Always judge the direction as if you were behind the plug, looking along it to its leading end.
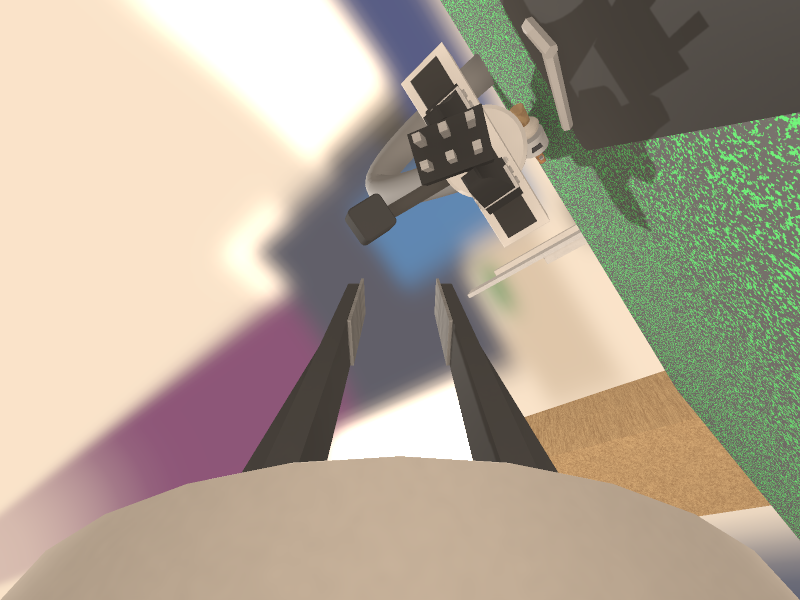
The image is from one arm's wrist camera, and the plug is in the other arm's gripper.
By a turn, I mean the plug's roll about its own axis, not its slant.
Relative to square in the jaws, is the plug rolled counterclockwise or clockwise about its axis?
Counterclockwise
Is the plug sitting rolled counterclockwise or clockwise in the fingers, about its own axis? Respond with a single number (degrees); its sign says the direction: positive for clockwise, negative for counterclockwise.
-17.2
